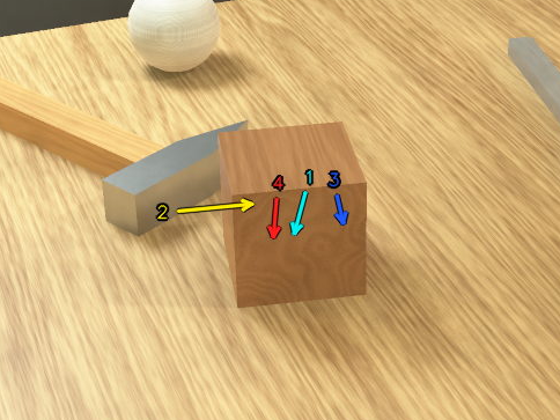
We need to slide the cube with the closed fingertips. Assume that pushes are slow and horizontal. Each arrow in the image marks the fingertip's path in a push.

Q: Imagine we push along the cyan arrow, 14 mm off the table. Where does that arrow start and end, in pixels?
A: From [305, 192] to [294, 233]

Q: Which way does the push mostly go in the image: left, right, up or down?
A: down

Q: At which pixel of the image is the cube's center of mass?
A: [291, 212]

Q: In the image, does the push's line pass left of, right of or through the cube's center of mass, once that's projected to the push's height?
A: Through it

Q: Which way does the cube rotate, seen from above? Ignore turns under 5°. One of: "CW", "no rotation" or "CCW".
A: no rotation
